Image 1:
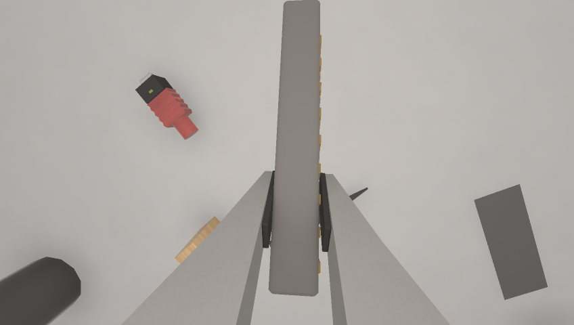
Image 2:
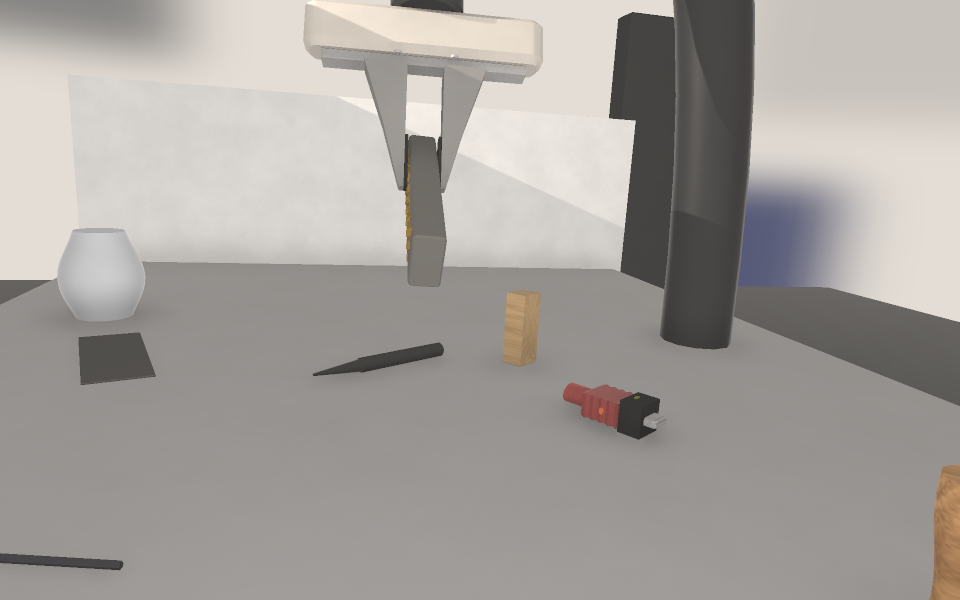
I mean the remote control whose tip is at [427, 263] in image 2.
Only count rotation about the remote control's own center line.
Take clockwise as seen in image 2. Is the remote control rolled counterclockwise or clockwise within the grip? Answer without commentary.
clockwise
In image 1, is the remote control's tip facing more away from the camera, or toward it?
away
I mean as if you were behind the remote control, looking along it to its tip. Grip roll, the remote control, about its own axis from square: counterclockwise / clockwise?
counterclockwise
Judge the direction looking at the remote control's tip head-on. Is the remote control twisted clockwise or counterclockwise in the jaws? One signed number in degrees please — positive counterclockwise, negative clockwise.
-2.8
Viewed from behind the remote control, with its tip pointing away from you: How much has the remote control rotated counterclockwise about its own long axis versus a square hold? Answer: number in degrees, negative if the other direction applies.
+2.8
